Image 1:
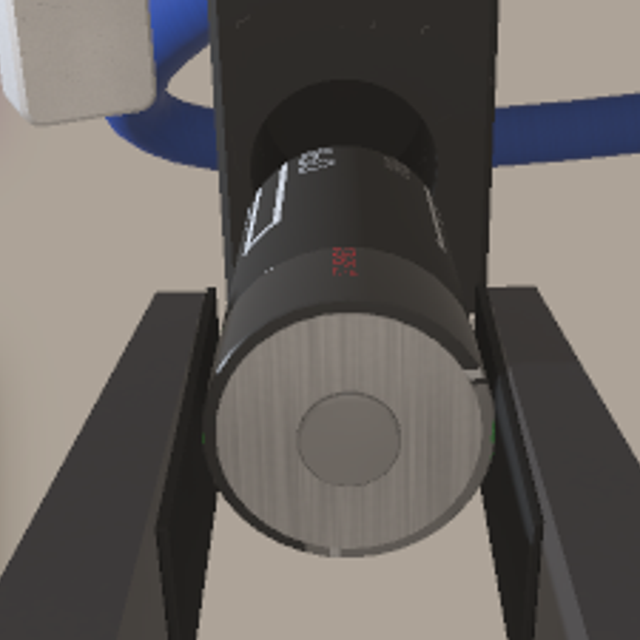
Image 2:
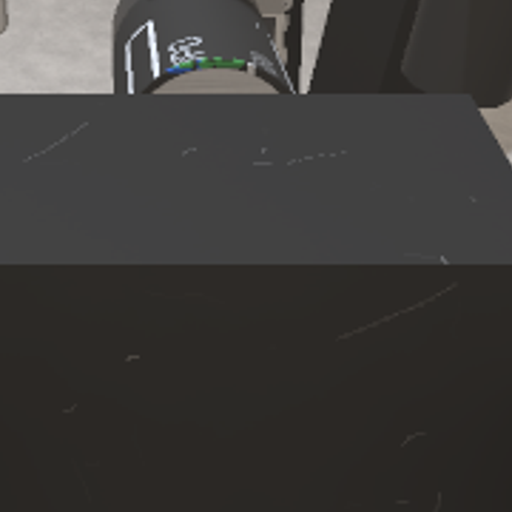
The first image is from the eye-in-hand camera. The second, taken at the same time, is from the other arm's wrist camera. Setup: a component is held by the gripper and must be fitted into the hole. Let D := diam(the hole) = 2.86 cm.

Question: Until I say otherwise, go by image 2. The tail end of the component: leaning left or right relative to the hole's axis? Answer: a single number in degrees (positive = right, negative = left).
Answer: -5

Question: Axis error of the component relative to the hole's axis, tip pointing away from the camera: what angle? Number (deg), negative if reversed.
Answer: 0

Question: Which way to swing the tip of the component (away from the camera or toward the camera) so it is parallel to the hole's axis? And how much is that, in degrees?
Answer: 0°
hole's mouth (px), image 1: (344, 170)
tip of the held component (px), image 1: (343, 241)
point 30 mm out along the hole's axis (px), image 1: (345, 254)
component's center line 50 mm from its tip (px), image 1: (349, 436)
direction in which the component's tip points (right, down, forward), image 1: [-0.02, -0.34, 0.94]
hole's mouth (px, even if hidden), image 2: (215, 249)
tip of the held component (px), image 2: (213, 151)
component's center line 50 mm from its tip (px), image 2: (187, 32)
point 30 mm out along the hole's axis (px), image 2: (212, 140)
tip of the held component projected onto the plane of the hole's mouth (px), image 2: (216, 247)
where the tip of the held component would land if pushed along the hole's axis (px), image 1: (342, 171)

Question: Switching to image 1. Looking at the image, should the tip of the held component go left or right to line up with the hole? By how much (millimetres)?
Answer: 0 mm

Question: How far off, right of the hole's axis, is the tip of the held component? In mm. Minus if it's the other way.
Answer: 0
